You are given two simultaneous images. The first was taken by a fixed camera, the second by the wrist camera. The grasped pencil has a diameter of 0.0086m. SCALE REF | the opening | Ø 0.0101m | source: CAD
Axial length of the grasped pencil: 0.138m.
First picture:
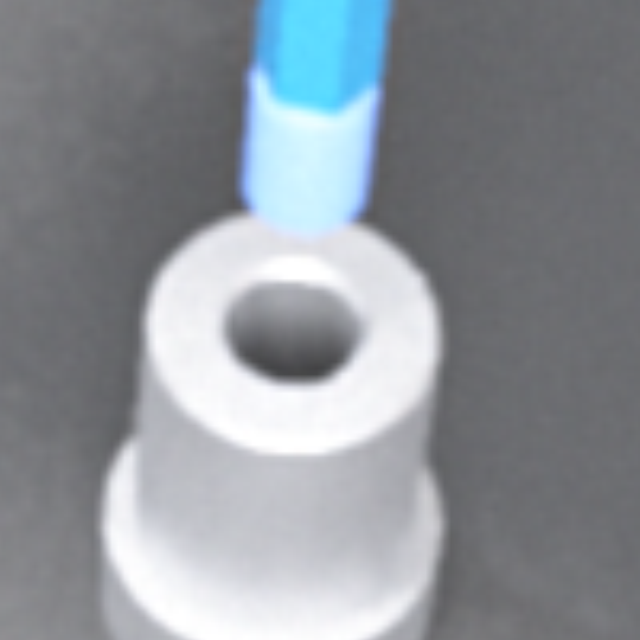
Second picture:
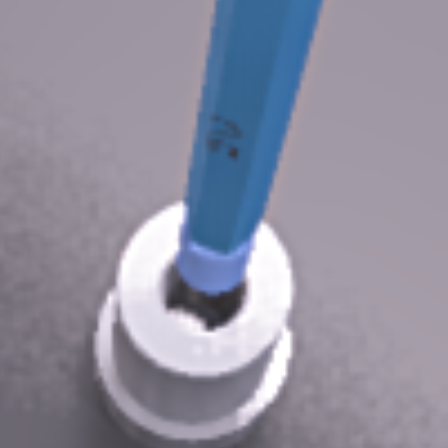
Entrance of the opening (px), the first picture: [293, 324]
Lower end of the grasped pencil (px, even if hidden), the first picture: [304, 193]
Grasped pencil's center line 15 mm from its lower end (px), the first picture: [318, 59]
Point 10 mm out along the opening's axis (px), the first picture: [302, 241]
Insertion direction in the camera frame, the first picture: [0.01, 0.61, 0.80]
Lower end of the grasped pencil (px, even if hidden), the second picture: [212, 257]
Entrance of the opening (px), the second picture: [204, 288]
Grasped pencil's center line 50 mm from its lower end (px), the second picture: [250, 82]
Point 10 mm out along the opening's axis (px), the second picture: [209, 262]
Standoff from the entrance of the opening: 14.6 mm
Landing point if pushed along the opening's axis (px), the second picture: [204, 295]
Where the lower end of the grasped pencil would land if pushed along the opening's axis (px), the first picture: [291, 315]
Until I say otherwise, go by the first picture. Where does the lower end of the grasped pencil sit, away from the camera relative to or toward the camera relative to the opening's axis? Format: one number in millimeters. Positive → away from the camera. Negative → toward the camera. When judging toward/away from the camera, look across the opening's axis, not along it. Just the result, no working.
0.8
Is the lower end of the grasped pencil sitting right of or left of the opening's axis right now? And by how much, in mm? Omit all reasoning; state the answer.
Left, 0.2 mm
